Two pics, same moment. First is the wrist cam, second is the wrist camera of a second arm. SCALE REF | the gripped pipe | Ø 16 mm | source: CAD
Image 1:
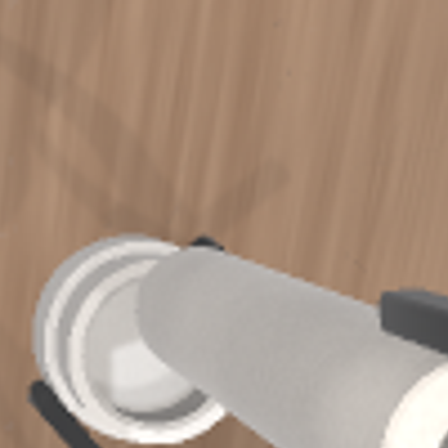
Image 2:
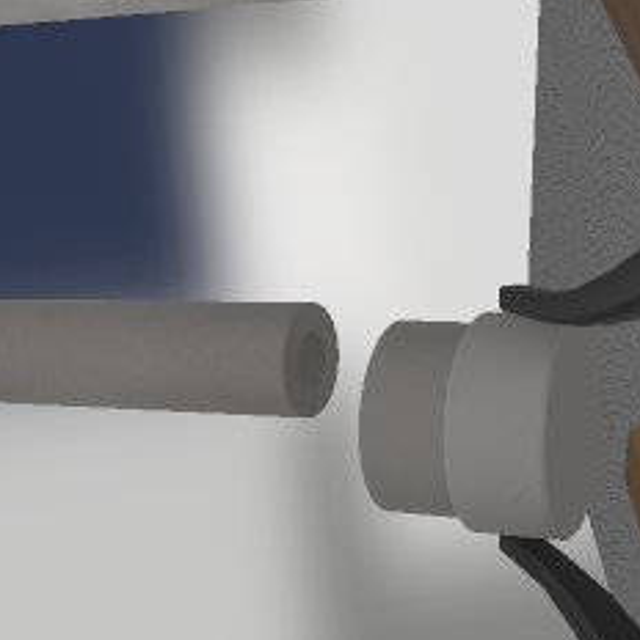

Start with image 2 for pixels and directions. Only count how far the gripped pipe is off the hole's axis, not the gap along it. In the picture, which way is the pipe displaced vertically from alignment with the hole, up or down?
Up
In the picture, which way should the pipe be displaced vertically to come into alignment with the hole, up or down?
Down
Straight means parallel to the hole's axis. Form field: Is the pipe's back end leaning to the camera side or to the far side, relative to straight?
The back end leans 1.9° to the far side.
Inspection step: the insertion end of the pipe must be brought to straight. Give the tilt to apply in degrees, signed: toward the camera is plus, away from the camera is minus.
-1.9°
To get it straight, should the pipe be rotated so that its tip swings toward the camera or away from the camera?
Away from the camera
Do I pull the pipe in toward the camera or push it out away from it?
Pull it in toward the camera, 3.4 mm.
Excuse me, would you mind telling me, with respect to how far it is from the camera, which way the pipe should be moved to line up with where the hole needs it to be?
Nearer the camera
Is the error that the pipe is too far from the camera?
Yes
